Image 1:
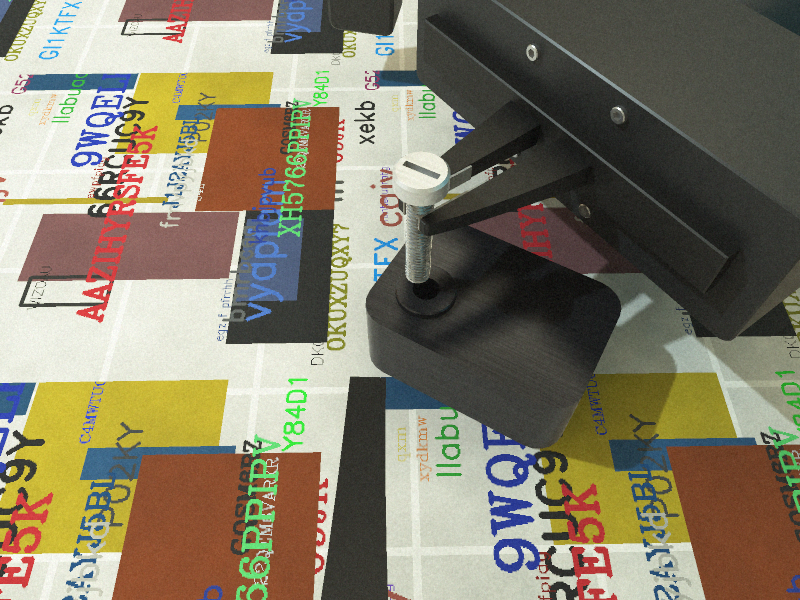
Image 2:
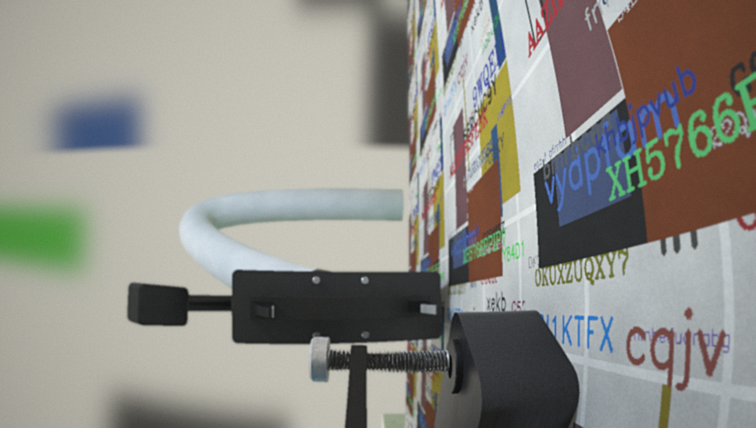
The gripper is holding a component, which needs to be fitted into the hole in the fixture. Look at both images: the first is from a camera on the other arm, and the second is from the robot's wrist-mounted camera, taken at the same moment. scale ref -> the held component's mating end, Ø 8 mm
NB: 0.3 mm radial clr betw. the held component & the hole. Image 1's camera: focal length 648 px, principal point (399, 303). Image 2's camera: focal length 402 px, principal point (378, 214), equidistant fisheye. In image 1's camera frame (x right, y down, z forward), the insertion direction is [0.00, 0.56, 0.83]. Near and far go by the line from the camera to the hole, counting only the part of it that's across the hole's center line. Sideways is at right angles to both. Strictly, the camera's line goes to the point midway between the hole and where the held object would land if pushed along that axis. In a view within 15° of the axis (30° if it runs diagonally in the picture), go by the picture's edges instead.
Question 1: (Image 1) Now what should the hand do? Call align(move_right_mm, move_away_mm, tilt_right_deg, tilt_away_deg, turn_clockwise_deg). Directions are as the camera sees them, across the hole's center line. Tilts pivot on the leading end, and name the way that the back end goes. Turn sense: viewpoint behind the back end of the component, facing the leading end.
align(2.9, -4.1, 0, 0, 0)
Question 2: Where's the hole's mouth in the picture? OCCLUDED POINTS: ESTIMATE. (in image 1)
(426, 288)
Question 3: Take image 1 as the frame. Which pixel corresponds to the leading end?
(417, 274)
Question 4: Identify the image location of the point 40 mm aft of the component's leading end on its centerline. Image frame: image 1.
(421, 184)
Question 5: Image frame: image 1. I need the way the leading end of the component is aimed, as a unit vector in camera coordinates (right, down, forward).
[0.00, 0.56, 0.83]
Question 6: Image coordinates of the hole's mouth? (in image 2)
(449, 366)
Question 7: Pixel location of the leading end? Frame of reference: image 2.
(447, 361)
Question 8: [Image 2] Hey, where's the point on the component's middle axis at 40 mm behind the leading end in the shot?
(327, 359)
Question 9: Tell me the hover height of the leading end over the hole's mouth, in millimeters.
1.8 mm
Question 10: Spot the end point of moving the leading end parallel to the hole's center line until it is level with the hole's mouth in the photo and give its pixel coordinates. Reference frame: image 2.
(452, 361)
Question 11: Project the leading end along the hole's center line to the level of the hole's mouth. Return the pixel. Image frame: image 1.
(417, 277)
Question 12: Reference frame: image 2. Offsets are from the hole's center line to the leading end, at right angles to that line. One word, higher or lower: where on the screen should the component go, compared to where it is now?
lower
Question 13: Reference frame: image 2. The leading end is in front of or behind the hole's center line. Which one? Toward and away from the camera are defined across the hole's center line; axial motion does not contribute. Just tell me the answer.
in front
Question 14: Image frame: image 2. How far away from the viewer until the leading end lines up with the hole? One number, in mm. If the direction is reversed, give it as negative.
4.7
